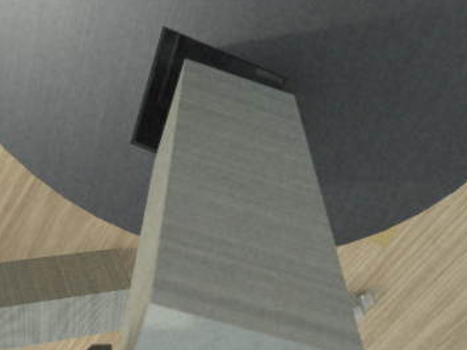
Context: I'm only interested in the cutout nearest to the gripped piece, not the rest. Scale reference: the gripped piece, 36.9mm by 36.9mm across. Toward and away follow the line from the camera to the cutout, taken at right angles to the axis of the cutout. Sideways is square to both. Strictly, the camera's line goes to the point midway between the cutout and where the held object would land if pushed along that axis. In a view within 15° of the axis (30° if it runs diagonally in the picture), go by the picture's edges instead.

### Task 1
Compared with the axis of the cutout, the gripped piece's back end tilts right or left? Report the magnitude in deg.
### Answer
right, 8.7 degrees
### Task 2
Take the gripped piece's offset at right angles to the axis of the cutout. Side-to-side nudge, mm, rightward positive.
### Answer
-7.5 mm
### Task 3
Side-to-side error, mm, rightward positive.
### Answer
7.5 mm
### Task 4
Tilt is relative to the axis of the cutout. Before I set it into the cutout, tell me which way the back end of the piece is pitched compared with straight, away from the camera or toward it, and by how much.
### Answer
Toward the camera by 7.4°
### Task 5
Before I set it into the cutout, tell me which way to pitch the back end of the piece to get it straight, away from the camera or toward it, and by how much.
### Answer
Away from the camera by 7.4°
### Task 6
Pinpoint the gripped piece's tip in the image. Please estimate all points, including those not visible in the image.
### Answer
[222, 130]
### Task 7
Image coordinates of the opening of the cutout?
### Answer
[205, 113]
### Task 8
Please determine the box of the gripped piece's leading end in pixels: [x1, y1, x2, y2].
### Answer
[154, 58, 294, 193]
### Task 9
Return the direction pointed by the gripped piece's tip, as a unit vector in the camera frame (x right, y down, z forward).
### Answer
[0.00, -0.58, 0.82]
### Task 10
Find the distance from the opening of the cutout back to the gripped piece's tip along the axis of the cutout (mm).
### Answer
5.7 mm
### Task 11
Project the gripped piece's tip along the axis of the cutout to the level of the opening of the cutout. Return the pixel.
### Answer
[225, 123]
